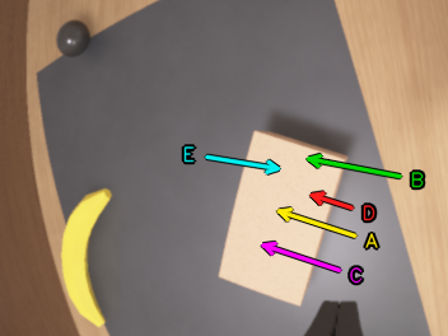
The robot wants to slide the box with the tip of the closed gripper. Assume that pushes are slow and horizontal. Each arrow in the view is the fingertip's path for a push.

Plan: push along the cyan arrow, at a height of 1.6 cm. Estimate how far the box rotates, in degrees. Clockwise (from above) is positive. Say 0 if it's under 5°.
21
